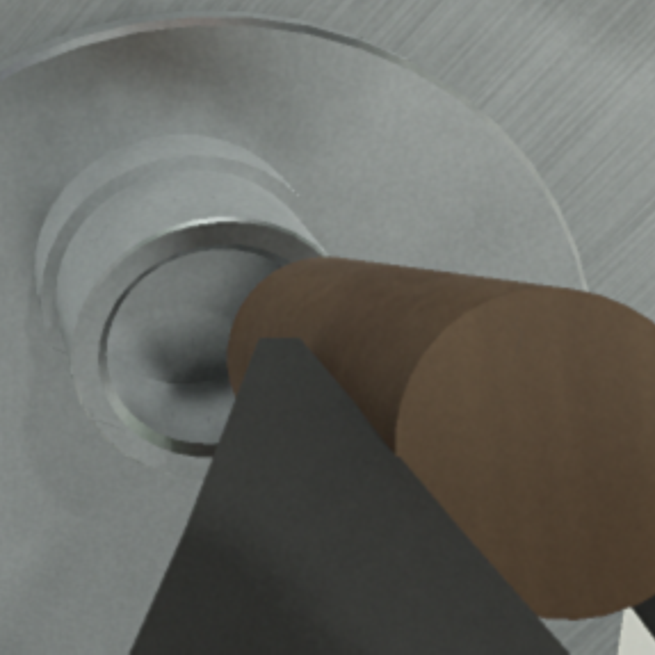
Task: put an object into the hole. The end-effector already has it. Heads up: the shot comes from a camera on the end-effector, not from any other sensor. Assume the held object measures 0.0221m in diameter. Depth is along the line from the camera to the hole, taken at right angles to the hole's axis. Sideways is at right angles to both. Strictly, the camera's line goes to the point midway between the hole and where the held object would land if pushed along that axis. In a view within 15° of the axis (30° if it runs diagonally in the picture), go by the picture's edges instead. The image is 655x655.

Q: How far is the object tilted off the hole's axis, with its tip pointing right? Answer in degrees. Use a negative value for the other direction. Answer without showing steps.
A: -10.2
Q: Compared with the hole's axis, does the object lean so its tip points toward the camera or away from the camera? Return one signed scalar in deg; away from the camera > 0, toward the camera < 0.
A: 18.9
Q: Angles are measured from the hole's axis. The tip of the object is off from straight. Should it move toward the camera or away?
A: toward
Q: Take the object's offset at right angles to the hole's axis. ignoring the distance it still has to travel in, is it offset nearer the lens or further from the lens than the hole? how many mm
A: nearer the lens, 2 mm
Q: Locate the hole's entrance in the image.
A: x=217, y=354
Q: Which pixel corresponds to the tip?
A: x=330, y=360
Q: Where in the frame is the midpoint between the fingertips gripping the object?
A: x=414, y=401
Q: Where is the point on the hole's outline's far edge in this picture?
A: x=266, y=435
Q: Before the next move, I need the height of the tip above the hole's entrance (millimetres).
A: 14 mm
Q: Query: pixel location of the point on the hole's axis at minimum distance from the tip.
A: x=248, y=416
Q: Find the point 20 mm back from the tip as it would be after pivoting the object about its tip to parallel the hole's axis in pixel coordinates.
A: x=405, y=469
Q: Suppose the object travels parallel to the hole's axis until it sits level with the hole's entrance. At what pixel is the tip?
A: x=290, y=302
